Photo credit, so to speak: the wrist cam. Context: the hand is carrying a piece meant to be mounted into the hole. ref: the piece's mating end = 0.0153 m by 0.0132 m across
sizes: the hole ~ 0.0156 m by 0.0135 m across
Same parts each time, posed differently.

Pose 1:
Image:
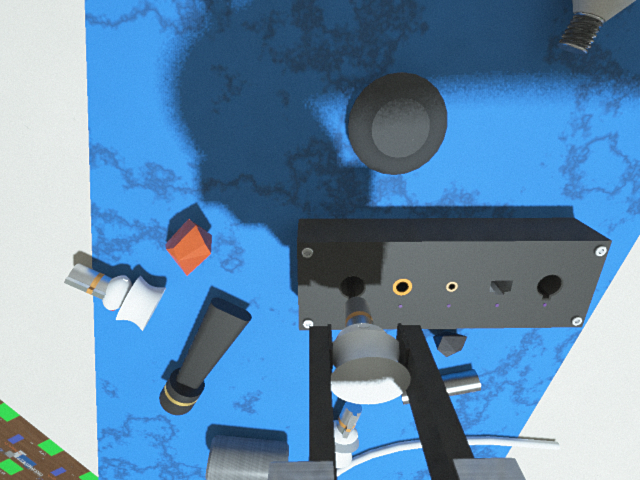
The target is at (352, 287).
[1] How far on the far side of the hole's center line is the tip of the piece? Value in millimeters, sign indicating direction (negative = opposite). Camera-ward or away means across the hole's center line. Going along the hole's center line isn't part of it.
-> 0.0
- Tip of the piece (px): (356, 307)
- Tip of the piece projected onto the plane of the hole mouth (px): (352, 287)

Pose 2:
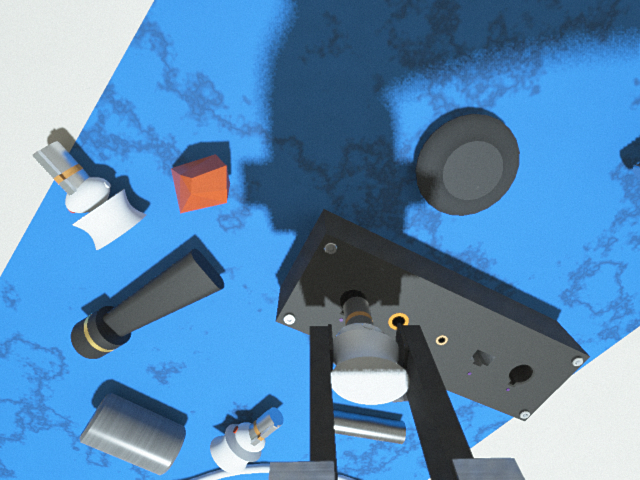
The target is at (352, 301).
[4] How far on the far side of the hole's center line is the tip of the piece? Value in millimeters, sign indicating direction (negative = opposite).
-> 2.2
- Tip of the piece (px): (356, 307)
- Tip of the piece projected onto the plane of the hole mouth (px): (355, 304)

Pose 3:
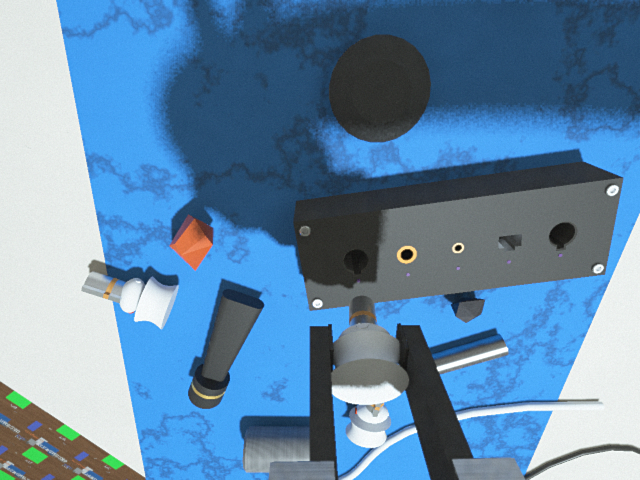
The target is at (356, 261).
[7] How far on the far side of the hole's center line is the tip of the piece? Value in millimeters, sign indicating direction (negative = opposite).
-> 13.3
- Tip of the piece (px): (361, 305)
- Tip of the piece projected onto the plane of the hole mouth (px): (357, 282)

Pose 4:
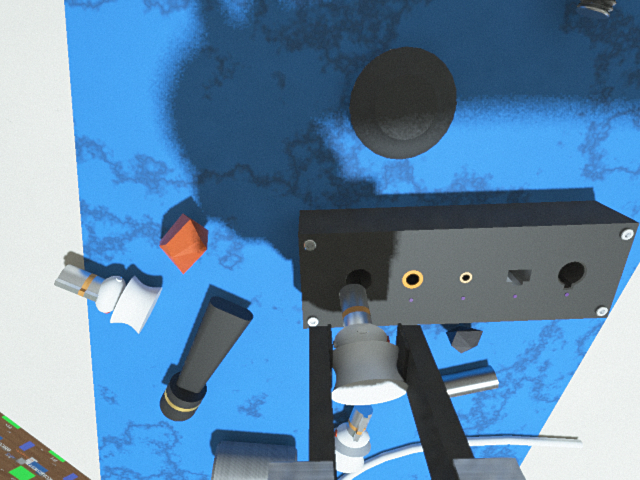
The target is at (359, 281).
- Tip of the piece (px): (352, 291)
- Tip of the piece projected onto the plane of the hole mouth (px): (350, 281)

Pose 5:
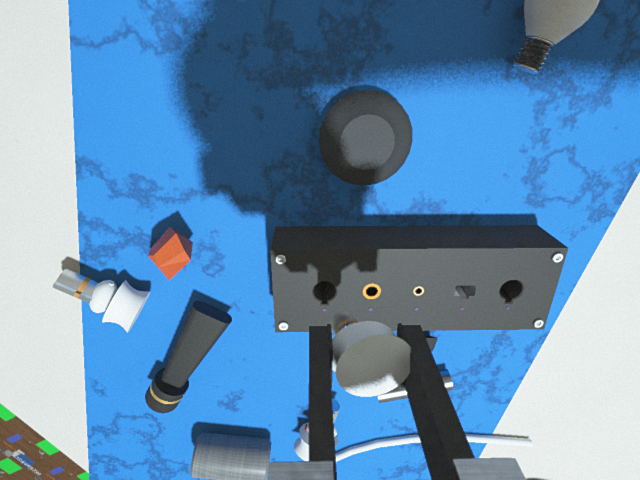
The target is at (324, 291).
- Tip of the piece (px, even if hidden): (342, 323)
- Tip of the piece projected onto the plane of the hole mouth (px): (338, 291)
